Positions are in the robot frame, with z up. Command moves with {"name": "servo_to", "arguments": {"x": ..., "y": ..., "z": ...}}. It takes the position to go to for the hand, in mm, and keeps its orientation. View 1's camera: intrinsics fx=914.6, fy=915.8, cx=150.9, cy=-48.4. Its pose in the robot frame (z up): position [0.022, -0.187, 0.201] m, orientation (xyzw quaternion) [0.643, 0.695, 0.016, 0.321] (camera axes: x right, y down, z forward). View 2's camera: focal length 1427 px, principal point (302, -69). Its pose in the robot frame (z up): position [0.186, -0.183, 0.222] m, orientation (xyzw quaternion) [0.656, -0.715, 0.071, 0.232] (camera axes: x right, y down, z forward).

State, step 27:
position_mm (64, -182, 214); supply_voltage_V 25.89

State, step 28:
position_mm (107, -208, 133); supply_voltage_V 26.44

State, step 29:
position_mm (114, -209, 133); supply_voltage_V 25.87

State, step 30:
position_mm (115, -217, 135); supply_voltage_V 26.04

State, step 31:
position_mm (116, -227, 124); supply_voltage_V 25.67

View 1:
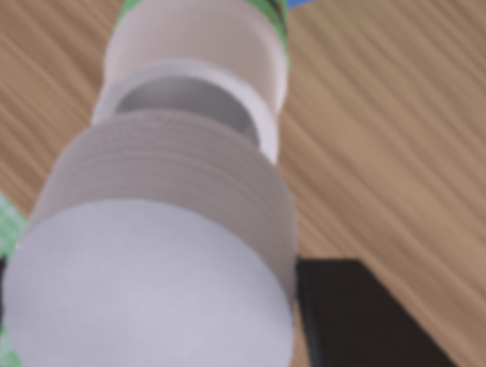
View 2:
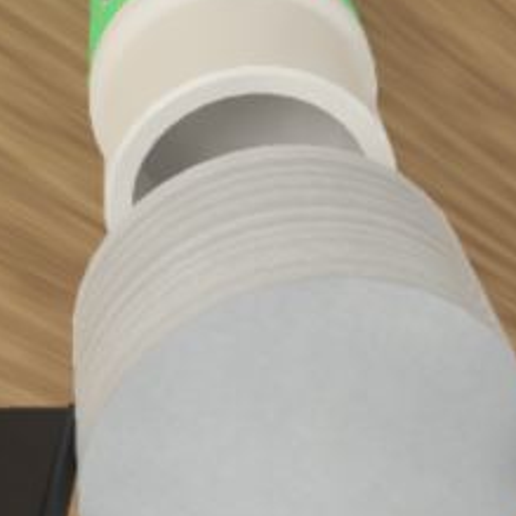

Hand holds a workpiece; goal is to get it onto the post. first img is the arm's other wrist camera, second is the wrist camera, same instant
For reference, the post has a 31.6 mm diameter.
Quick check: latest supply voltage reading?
25.67 V

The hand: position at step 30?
(115, -217, 135)
